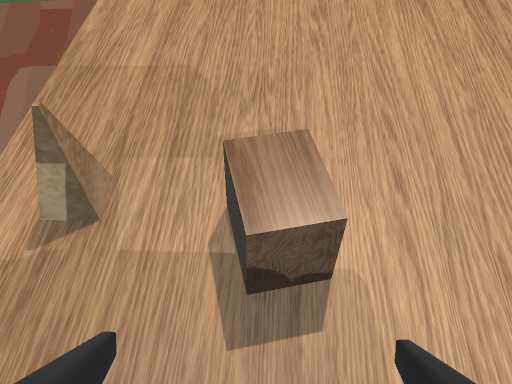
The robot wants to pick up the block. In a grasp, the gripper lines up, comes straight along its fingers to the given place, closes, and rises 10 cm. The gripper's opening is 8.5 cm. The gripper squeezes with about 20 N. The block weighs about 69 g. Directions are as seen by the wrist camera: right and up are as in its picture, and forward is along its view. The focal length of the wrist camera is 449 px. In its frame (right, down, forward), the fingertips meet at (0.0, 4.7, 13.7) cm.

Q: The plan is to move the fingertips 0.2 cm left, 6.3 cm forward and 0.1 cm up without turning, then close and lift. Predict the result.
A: The fingers miss it, and close on air.

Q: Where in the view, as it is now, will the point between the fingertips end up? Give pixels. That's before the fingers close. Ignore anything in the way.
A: (250, 296)
